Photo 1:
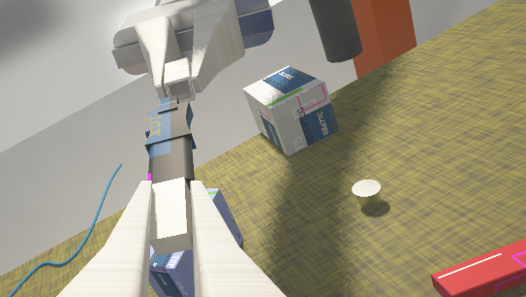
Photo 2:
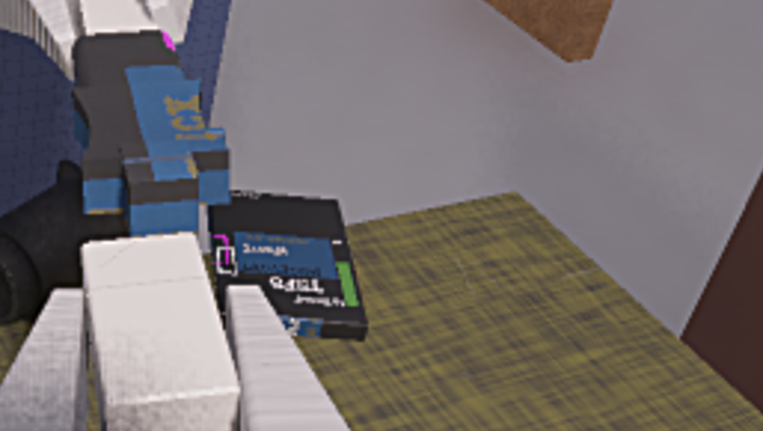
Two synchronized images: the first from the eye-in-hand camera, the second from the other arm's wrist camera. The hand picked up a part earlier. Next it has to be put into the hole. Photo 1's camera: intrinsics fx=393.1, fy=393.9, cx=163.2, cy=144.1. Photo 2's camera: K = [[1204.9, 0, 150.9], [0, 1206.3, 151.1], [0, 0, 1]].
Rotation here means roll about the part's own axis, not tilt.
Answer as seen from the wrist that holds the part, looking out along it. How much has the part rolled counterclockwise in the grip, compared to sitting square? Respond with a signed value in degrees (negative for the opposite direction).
17
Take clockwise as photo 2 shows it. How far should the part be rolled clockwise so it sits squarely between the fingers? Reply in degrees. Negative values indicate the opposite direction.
-17
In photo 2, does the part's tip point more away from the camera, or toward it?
toward
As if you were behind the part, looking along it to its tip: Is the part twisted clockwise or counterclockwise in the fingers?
counterclockwise
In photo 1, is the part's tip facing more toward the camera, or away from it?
away
